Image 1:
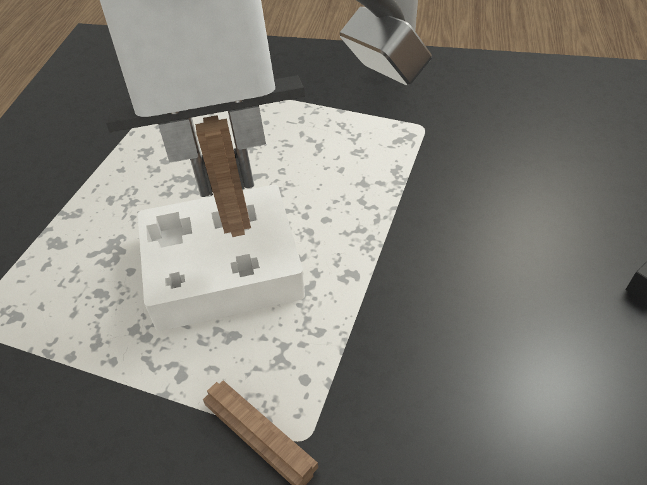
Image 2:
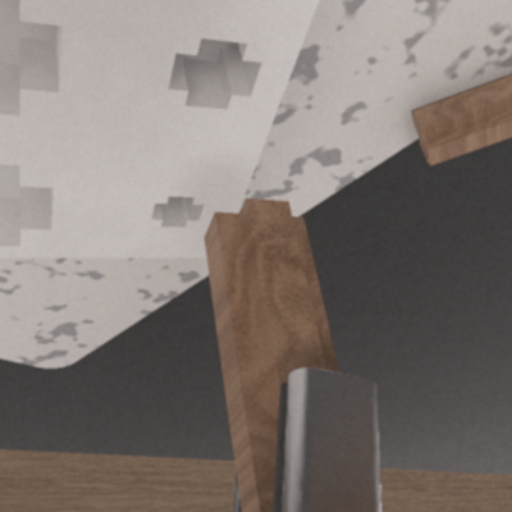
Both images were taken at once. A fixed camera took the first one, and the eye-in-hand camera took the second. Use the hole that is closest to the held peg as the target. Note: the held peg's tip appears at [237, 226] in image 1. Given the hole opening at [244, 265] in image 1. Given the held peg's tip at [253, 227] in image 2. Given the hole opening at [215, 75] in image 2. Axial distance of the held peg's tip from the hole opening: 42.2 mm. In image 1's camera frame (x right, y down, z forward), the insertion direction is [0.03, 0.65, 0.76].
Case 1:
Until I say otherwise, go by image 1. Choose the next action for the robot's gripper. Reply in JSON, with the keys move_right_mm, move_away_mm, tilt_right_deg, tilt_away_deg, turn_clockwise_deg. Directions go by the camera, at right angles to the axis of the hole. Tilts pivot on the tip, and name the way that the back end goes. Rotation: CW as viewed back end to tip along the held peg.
{"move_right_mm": -0.1, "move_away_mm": 1.2, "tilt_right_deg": 2, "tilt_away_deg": -1, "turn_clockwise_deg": -2}
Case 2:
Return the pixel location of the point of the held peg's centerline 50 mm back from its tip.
[222, 168]
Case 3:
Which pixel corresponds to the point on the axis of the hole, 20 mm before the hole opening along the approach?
[241, 247]
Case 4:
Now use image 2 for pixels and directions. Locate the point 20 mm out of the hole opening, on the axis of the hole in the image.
[229, 141]
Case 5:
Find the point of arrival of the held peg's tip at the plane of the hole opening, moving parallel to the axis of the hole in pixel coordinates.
[220, 76]
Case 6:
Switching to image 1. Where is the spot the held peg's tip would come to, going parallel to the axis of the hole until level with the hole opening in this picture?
[245, 266]
